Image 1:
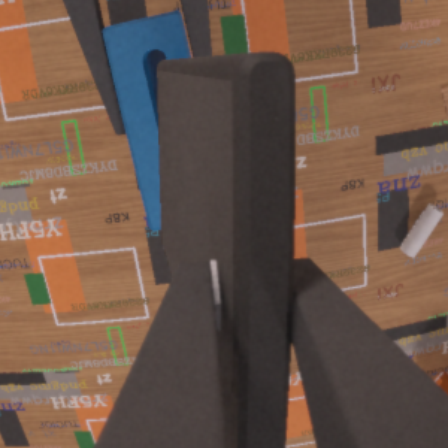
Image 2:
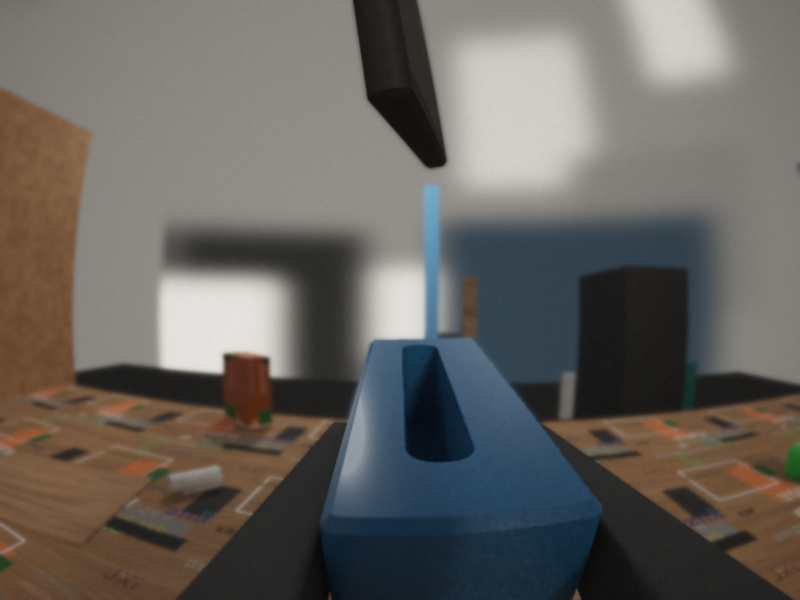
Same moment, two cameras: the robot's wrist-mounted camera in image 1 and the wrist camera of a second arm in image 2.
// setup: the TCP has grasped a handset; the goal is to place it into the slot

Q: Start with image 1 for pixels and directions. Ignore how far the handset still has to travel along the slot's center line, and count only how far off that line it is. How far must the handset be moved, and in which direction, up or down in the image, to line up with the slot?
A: 2.4 mm up

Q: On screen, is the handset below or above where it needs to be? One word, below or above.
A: below

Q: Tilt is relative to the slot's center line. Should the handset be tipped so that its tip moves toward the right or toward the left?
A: Its tip should move toward the right.

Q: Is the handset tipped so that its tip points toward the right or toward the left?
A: Its tip points toward the left.

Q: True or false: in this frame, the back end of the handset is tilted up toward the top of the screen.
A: True

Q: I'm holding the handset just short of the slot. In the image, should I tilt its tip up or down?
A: Up

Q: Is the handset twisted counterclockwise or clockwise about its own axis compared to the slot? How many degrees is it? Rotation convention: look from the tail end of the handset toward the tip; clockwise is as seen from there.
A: Clockwise, 12°

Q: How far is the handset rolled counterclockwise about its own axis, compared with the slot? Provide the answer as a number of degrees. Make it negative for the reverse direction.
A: -12

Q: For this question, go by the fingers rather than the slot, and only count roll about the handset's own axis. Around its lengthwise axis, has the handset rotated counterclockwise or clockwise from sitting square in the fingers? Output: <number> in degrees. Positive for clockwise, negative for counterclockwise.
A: 0

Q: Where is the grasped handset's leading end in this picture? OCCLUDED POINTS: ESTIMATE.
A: [168, 154]

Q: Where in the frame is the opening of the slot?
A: [169, 127]

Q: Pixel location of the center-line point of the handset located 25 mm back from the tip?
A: [176, 166]

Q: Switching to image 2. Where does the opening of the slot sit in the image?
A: [426, 382]

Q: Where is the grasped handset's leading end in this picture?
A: [421, 145]

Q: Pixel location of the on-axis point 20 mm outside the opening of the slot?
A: [427, 294]

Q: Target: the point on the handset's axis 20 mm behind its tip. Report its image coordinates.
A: [408, 66]

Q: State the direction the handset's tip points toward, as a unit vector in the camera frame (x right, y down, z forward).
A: [0.14, 0.98, 0.15]

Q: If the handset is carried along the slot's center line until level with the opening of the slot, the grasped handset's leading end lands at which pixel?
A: [423, 378]

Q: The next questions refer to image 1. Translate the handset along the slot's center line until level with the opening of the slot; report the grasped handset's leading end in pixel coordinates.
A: [172, 132]
